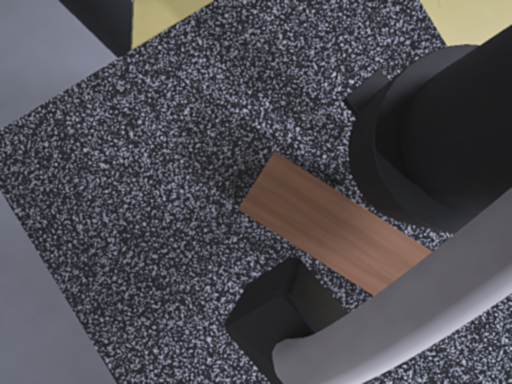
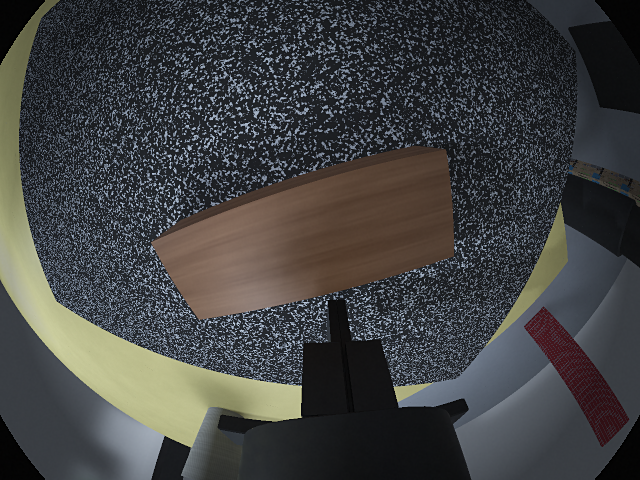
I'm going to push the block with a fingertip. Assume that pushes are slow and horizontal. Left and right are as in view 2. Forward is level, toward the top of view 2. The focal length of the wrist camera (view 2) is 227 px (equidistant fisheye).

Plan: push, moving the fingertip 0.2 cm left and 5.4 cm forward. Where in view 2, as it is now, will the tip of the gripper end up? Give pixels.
(333, 221)

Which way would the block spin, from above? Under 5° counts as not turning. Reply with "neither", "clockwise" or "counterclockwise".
counterclockwise

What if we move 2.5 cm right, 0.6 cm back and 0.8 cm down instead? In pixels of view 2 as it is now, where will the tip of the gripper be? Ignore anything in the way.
(375, 311)
